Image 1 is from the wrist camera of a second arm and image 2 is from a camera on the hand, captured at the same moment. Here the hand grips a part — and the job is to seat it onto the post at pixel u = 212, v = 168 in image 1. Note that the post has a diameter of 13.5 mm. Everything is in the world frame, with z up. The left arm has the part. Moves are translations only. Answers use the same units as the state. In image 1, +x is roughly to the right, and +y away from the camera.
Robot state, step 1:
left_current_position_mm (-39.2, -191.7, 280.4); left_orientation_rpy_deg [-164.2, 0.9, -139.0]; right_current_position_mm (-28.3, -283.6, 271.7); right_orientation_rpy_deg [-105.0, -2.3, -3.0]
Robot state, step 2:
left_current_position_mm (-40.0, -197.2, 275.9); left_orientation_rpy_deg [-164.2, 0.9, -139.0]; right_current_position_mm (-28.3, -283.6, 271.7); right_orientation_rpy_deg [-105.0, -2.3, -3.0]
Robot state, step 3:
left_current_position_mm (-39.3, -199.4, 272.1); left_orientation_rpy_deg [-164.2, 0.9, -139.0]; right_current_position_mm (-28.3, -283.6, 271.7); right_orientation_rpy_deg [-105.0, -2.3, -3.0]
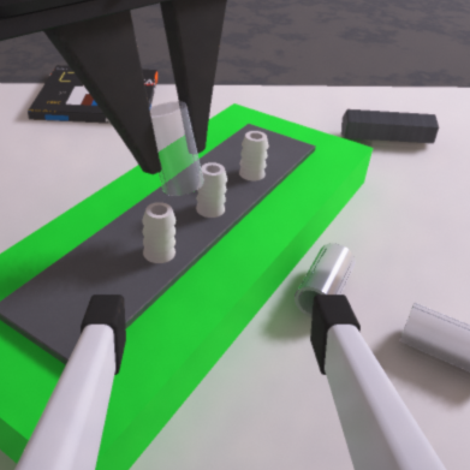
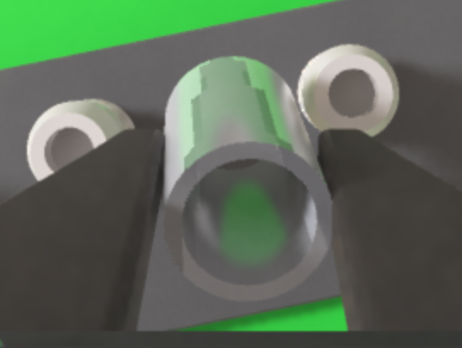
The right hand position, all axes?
(-28.3, -283.6, 271.7)

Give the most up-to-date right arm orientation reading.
[-105.0, -2.3, -3.0]

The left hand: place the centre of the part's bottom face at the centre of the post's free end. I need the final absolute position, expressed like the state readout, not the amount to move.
(-25.6, -181.7, 269.5)
